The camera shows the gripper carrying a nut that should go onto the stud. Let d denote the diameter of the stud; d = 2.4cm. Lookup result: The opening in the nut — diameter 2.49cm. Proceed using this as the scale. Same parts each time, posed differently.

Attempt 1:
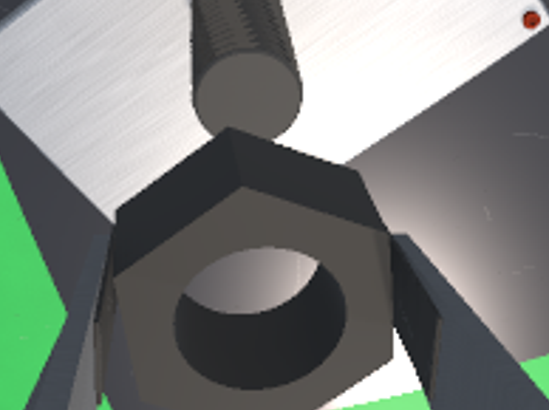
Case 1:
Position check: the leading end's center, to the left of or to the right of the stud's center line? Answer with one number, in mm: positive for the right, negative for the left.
-3.7

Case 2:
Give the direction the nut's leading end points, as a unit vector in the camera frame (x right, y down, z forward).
[-0.05, -0.35, 0.93]

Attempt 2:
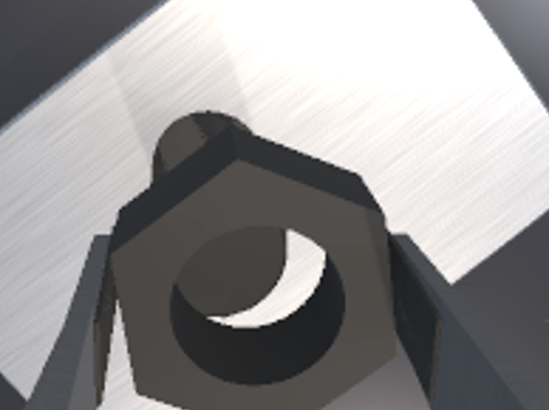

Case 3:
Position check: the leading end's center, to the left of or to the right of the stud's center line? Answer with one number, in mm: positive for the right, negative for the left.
+5.0

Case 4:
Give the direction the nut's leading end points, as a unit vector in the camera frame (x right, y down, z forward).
[0.00, -0.19, 0.98]
